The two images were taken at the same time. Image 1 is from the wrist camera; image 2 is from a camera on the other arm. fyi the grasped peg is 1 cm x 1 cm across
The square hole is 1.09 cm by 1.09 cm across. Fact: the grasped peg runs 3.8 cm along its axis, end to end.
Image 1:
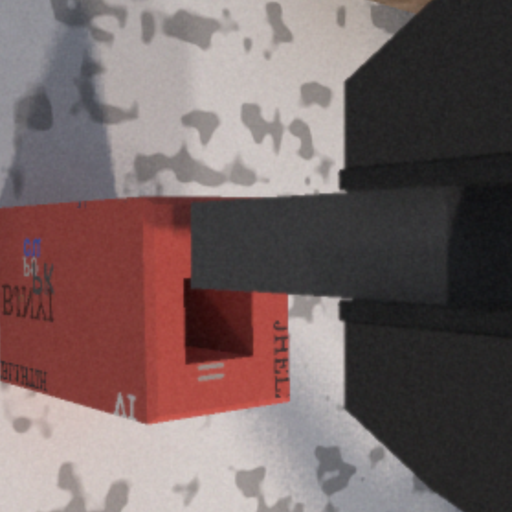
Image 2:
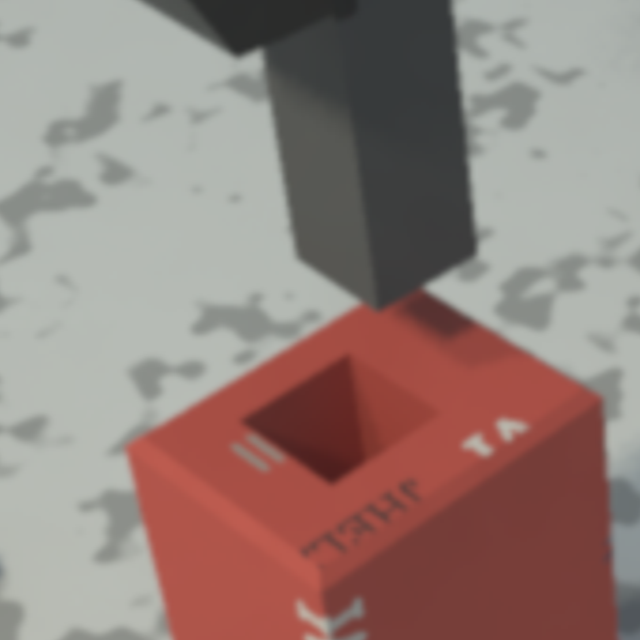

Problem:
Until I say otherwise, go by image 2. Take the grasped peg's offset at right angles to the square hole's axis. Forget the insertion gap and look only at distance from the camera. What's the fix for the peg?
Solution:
Move it toward the camera.
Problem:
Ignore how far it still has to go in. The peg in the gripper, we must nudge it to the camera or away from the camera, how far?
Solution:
To the camera, 9.1 mm.
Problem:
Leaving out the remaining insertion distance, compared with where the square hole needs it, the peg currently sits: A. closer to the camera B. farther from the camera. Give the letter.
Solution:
B
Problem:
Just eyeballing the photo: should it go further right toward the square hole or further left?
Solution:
It should go further left.
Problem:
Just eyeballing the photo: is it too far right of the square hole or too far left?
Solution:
It's too far right.
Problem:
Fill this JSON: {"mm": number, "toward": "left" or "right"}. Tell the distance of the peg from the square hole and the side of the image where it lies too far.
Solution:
{"mm": 5.3, "toward": "right"}
